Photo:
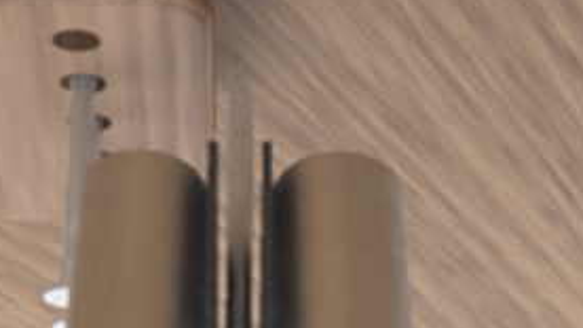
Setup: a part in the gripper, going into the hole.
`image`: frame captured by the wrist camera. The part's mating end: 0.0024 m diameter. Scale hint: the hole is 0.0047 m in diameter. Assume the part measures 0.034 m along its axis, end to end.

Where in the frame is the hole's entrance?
(76, 40)
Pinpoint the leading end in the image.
(240, 62)
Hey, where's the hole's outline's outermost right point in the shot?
(101, 41)
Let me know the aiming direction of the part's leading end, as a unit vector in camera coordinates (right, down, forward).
[0.01, -0.91, 0.42]
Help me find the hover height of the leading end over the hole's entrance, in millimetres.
1
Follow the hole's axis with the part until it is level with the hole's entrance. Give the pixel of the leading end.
(241, 51)
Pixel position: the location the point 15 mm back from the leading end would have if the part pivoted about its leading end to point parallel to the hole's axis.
(239, 209)
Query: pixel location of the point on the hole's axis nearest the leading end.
(76, 52)
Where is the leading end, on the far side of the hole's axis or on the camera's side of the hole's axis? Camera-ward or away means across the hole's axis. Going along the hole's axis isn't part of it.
far side
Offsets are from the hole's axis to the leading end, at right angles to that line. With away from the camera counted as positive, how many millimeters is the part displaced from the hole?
1 mm
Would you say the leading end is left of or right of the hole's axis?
right
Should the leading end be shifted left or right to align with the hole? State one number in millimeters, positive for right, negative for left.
-16
